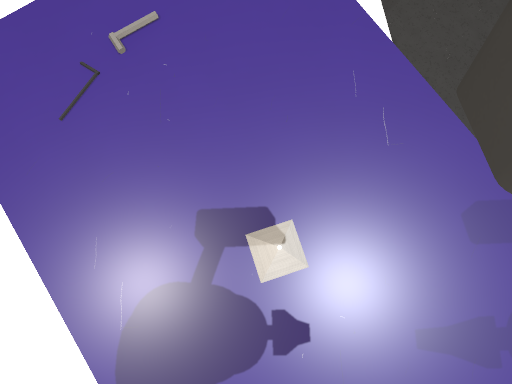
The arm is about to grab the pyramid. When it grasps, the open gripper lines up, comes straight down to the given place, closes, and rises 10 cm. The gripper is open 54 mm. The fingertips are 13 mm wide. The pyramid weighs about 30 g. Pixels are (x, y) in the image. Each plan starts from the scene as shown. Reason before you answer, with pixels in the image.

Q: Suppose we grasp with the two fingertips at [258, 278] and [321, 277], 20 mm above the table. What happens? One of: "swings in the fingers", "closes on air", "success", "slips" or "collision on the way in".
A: Way in: clear.
Between the pads: nothing. They close 2 mm to the side of it.
Answer: closes on air

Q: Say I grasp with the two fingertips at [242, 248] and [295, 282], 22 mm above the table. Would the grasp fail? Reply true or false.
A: Way in: clear.
The fingers overlap it by 10 mm from their tips.
They meet a corner or a slope.
That's too steep for friction to hold.
Answer: true
